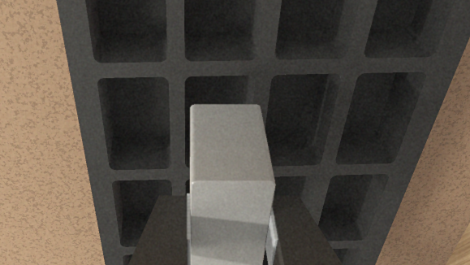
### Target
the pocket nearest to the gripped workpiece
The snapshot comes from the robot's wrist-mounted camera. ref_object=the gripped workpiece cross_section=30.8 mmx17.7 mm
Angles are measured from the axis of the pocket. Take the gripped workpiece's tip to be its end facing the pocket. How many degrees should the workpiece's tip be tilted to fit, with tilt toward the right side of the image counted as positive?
-2.1°
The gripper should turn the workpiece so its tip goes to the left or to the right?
So the tip goes to the left.
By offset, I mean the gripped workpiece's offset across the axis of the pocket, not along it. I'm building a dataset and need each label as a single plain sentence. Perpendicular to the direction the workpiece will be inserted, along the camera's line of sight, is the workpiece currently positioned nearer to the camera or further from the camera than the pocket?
It is positioned nearer to the camera.
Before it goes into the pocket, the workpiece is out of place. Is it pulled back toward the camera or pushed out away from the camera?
Pulled back
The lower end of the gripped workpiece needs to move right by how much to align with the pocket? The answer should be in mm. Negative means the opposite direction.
-0.3
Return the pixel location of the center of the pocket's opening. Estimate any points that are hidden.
(217, 125)
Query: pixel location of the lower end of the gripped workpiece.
(222, 152)
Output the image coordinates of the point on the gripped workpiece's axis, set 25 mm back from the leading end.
(228, 218)
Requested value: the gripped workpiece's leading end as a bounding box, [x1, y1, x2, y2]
[190, 104, 260, 194]
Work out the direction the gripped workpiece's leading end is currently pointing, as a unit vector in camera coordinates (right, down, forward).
[0.00, -0.69, 0.73]
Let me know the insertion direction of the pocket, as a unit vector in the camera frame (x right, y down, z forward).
[-0.04, -0.69, 0.72]
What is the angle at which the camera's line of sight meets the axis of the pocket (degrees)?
35.4°
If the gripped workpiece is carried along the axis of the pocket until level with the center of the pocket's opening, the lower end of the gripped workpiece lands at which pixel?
(218, 122)
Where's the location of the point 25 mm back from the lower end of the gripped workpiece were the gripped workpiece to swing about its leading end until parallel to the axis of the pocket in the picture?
(232, 218)
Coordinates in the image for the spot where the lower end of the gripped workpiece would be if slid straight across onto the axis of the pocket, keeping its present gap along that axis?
(222, 156)
